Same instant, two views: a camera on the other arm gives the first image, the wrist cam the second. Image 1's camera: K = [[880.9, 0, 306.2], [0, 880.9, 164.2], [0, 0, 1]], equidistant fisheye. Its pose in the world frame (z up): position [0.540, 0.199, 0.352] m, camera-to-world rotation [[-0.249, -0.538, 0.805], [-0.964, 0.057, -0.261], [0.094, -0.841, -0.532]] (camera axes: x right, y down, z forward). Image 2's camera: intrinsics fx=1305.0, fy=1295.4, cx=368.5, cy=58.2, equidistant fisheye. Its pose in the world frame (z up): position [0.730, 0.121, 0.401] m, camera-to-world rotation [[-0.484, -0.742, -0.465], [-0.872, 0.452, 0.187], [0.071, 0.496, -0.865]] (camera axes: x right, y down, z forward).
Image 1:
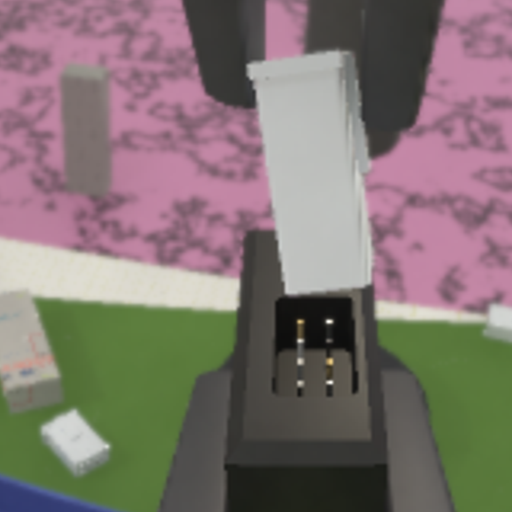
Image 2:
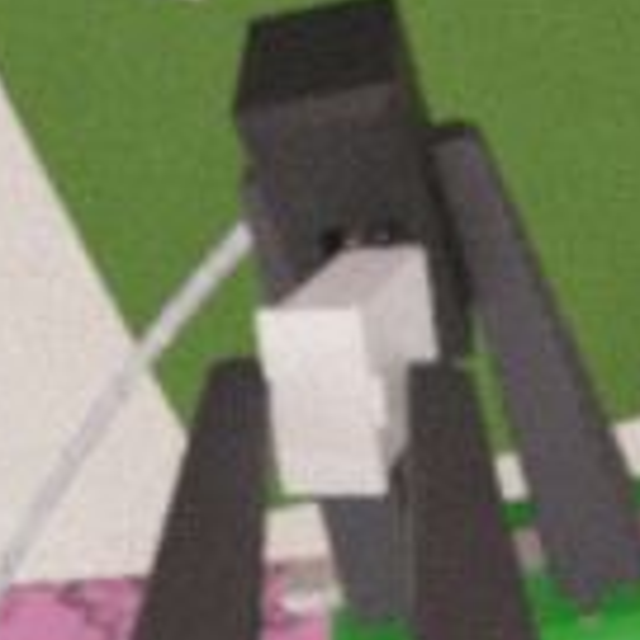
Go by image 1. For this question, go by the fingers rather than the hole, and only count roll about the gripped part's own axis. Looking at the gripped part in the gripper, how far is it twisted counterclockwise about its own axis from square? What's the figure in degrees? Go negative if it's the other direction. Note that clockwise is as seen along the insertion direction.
+9
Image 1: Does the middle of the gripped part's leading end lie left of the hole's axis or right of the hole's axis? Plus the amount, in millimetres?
Right, 2.3 mm
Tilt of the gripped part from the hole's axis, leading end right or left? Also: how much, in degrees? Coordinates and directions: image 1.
Right, 9 deg
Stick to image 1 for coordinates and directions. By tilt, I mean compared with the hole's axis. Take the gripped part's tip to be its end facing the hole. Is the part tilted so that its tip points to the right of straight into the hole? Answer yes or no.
yes
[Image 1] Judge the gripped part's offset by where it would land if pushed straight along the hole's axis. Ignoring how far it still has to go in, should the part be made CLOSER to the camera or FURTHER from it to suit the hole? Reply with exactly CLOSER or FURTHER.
CLOSER
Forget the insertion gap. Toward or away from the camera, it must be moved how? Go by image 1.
Toward the camera
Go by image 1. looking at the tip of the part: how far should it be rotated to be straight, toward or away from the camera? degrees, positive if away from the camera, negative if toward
+28°
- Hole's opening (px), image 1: x=315, y=343
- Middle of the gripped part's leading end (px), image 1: x=332, y=274
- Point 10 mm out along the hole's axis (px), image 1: x=315, y=291
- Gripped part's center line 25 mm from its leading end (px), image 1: x=306, y=92
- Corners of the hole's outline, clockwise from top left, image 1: x=276, y=295, x=353, y=295, x=359, y=396, x=272, y=396
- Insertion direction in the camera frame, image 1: [0.00, 0.84, 0.55]
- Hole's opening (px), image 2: x=378, y=280
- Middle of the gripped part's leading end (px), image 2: x=391, y=322
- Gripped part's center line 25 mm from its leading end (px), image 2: x=333, y=390
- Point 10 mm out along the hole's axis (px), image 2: x=377, y=331
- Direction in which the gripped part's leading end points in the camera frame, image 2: [0.27, -0.11, 0.96]
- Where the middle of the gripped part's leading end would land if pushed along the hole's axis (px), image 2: x=391, y=265
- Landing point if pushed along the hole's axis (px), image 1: x=331, y=332
